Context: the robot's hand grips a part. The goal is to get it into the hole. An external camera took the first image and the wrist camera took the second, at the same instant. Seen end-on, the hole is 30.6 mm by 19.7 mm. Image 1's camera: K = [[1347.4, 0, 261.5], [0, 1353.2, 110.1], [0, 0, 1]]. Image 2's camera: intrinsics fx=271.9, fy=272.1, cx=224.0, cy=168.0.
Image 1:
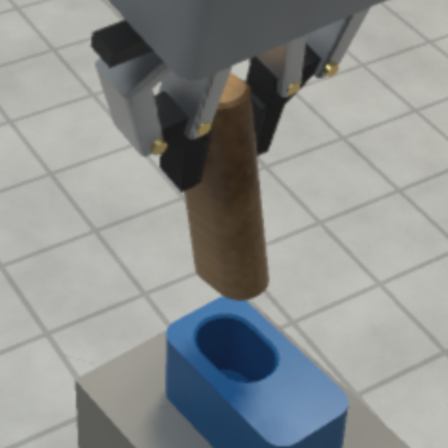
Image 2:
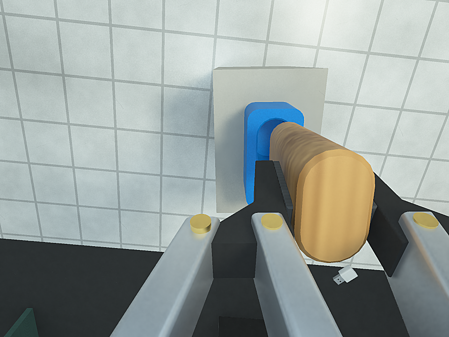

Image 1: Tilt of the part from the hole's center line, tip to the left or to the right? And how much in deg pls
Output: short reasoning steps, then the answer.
Tip at [232, 276]
50 mm back along its center line: [216, 149]
If it were straight, that would be at [238, 154]
The difference has a component of 21.7 px to the left
At about 3.37 px/mm, that's 21.7 / 3.37 = 6.4 mm
Its back end leans asin(6.4 / 50) = 7° that way, so its tip points to the right
Answer: Right, 7°

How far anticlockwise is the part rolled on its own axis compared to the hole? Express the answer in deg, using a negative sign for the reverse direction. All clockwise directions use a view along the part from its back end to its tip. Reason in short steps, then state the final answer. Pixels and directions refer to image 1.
Across its tip, its midline runs from [213, 287] to [249, 265]
Matched to the hole, that would run from [213, 287] to [249, 265]
So it's rolled about 0°
Answer: 0

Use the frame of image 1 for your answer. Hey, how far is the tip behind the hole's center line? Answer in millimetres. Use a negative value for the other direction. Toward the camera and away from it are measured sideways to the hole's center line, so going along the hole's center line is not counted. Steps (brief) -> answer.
Image 1: tip at [232, 276], hole at [236, 347]
Image 2: tip at [287, 150], hole at [274, 145]
Let g be the gap along the axis, d the offset away from image 1's camera, and s the offset to the right in image 1
s ≈ -2.4 mm
In image 1 it looks 22.0 mm out along the axis: 0.68 g + 0.73 d = 22.0
In image 2 it looks 4.0 mm across the axis (right is positive): 0.95 d + 0.31 s = 4.0
Solving: g = 27.0 mm, d = 5.0 mm
Answer: 5.0

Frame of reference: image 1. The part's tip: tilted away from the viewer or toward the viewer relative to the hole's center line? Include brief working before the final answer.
Tip at [232, 276]
50 mm back along its center line: [216, 149]
If it were straight, that would be at [238, 154]
The difference has a component of 4.8 px away from the viewer
At about 2.13 px/mm, that's 4.8 / 2.13 = 2.3 mm
Its back end leans asin(2.3 / 50) = 3° that way, so its tip points toward the viewer
Answer: Toward

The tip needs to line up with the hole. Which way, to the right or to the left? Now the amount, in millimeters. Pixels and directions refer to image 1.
Right, 2.4 mm

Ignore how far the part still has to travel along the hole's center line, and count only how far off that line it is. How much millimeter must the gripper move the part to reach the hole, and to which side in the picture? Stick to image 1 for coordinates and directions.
2.4 mm to the right

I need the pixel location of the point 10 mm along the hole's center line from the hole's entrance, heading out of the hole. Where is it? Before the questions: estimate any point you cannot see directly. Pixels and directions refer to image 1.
[237, 325]

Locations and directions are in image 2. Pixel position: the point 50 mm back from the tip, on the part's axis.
[310, 180]

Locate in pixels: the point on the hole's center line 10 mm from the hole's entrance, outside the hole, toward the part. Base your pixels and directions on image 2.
[277, 150]

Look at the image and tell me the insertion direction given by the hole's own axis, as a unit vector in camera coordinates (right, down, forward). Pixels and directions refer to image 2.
[0.01, -0.36, 0.93]

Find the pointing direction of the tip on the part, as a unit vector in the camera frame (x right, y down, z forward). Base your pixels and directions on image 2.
[0.08, -0.25, 0.97]

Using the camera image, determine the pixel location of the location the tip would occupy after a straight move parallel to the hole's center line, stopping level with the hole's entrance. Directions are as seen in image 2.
[277, 136]

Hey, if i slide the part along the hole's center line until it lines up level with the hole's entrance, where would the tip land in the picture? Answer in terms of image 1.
[229, 335]

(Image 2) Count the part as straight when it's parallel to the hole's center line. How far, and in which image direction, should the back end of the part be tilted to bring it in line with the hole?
4° to the right

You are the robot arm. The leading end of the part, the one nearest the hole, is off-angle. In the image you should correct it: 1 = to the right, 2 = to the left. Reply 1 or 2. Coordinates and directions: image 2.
2
